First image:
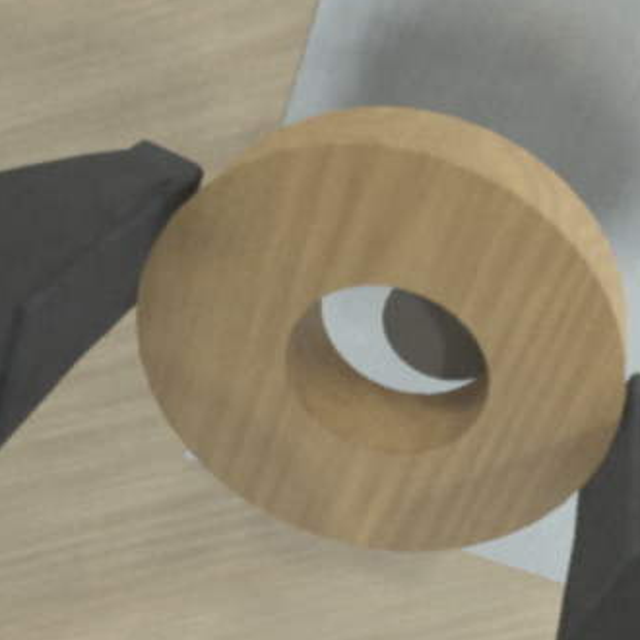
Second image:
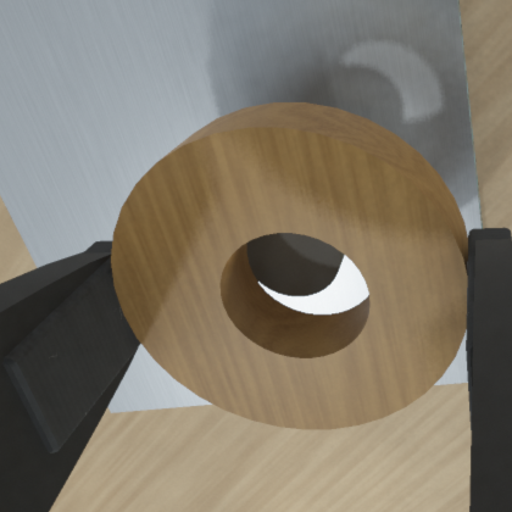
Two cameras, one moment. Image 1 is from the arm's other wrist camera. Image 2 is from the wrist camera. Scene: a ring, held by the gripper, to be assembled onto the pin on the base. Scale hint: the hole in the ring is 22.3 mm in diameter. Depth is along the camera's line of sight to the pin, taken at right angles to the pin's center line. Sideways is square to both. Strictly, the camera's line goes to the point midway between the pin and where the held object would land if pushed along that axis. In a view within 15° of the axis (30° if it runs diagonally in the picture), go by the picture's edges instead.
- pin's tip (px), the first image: [448, 326]
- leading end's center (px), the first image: [414, 318]
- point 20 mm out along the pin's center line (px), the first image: [414, 417]
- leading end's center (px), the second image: [314, 258]
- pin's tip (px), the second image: [291, 255]
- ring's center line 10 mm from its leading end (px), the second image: [300, 288]
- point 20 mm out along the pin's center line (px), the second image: [257, 319]
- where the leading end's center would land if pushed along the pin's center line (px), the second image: [316, 254]
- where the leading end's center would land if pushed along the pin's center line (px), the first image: [416, 312]
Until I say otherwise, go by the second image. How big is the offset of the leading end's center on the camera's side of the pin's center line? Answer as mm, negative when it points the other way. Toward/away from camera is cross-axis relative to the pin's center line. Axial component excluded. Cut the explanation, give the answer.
2.3
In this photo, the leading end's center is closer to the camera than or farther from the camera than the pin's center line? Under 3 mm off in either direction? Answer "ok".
ok
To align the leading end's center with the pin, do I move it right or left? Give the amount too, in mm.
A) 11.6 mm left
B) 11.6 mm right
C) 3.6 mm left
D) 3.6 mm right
C
